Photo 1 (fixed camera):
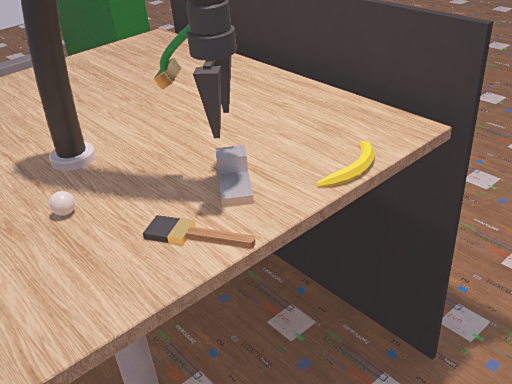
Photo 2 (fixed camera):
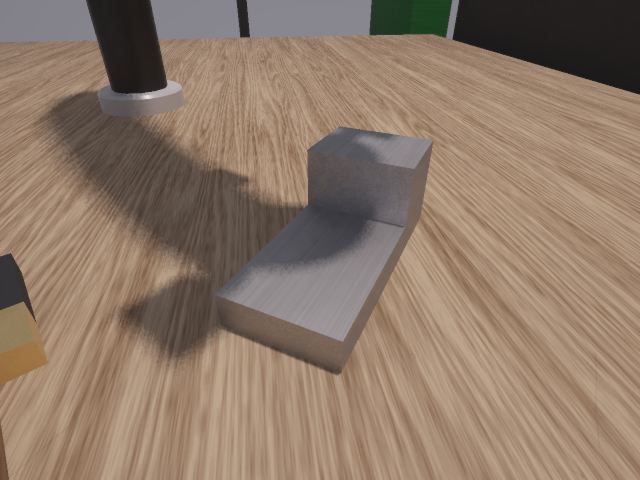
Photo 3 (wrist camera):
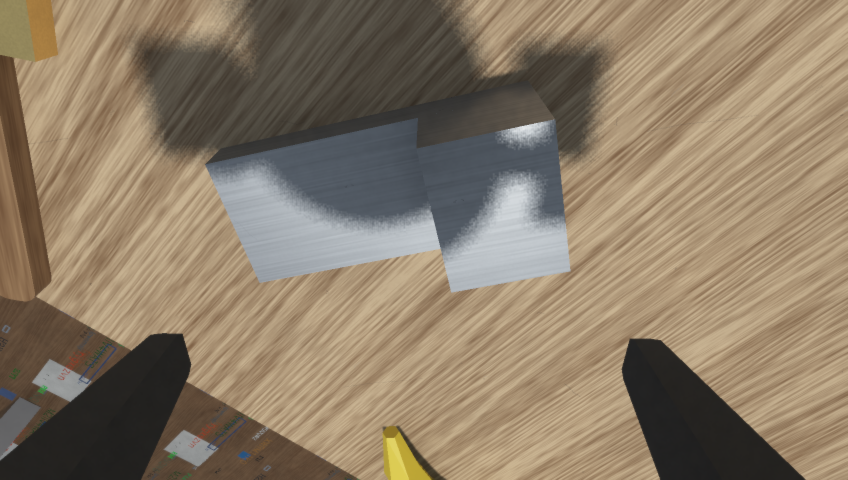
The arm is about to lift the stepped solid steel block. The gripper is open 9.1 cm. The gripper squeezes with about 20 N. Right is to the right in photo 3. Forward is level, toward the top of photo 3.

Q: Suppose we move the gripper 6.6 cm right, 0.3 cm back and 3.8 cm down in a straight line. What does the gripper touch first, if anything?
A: Nothing
